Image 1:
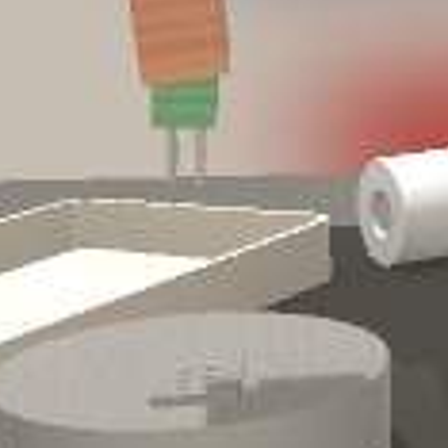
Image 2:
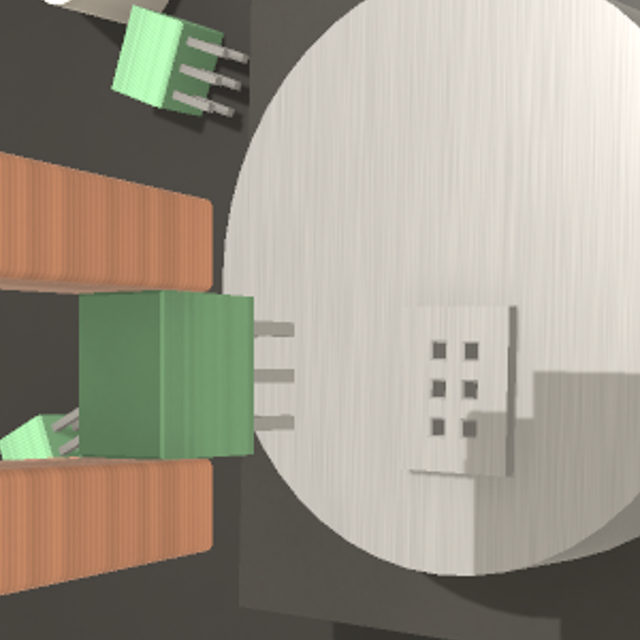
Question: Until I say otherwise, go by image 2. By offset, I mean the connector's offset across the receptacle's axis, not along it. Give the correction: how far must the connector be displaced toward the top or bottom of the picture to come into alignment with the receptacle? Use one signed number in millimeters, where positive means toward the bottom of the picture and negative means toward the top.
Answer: +1.6 mm
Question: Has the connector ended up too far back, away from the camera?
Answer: No
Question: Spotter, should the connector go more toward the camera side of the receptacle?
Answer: No
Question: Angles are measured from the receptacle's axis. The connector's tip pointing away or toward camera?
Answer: away
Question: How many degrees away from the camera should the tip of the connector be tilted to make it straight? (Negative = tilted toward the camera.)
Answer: -4°
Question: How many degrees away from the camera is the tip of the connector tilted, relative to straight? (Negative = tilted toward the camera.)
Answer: 4°
